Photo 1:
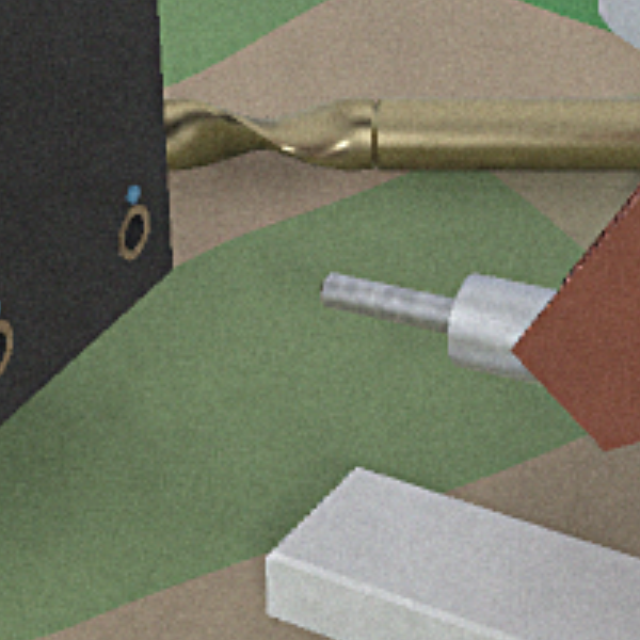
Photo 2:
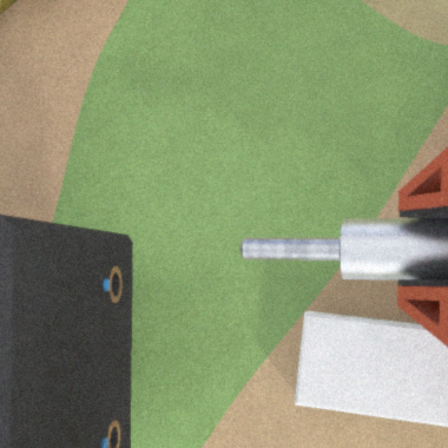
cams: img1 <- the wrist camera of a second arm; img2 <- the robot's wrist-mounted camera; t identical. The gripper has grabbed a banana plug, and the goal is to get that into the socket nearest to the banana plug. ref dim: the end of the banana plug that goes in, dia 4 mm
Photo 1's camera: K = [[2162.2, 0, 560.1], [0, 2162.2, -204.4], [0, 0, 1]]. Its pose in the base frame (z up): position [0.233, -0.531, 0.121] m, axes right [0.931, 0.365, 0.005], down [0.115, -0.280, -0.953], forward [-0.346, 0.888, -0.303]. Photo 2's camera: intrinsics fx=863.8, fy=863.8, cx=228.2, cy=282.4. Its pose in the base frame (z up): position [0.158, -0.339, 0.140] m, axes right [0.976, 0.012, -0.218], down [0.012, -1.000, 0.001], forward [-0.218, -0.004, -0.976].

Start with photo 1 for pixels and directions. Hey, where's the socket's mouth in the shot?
(133, 232)
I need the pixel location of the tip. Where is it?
(325, 289)
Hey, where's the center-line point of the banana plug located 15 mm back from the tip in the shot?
(442, 314)
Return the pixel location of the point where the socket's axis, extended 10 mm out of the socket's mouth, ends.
(209, 248)
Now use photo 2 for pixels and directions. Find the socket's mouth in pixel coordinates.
(115, 284)
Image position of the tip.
(241, 248)
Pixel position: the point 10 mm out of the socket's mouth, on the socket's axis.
(170, 285)
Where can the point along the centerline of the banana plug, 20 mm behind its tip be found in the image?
(355, 249)
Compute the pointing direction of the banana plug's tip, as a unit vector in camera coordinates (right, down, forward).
[-0.98, -0.01, 0.22]
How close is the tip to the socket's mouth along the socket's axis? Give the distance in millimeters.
21.3 mm
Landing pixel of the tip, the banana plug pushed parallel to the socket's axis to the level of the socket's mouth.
(128, 248)
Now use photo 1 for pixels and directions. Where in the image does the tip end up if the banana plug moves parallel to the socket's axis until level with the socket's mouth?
(166, 254)
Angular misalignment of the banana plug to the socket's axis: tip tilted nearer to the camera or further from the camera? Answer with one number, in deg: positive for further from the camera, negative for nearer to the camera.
0
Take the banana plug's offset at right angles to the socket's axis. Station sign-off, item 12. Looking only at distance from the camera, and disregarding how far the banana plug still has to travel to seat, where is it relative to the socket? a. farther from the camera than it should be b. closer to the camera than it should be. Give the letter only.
a
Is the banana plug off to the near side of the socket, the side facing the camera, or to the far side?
far
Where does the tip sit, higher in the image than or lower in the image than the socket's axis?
lower
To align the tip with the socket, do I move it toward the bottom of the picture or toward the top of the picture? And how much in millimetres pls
up, 1.7 mm
